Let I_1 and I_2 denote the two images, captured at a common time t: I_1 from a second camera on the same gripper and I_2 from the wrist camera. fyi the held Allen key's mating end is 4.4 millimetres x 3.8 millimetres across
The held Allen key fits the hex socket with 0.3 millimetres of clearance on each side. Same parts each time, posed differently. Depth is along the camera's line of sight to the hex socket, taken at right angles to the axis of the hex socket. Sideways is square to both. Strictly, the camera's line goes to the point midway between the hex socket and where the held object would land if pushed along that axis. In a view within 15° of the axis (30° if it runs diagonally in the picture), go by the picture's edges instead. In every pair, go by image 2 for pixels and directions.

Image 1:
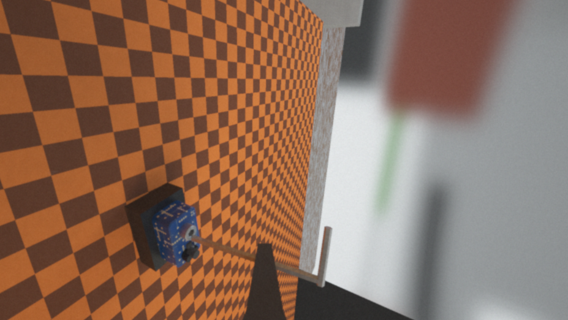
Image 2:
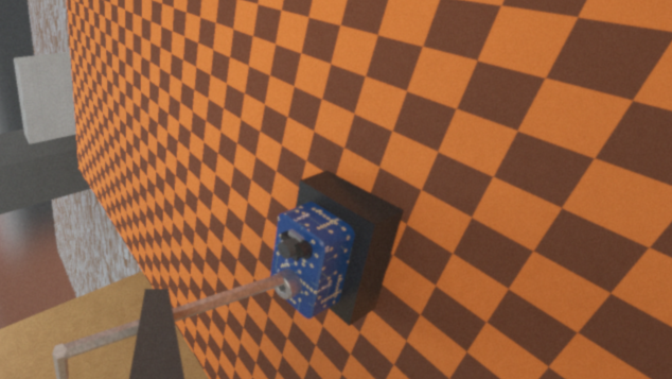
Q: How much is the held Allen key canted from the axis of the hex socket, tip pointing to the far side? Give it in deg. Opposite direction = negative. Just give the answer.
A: -4
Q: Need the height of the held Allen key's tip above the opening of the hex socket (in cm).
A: 0.0

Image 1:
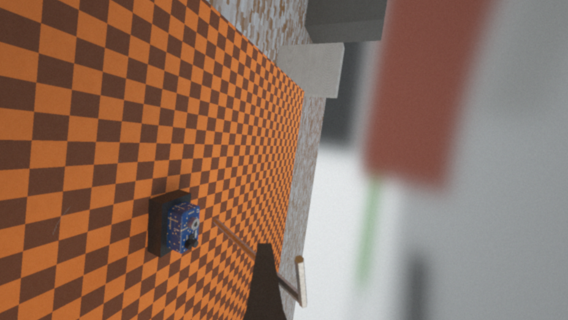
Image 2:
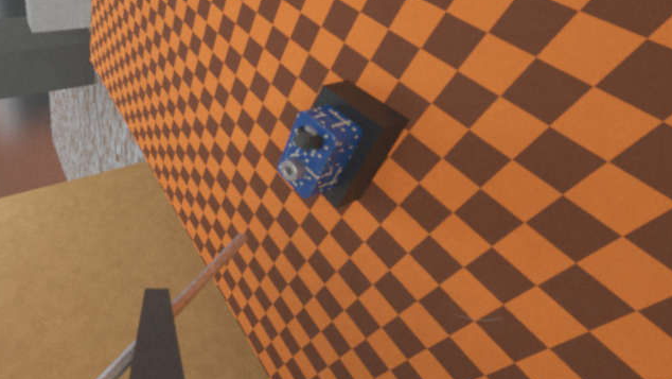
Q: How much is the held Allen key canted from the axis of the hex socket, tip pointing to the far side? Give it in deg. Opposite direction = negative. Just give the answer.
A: 15
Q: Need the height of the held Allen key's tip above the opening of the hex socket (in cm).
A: 3.0
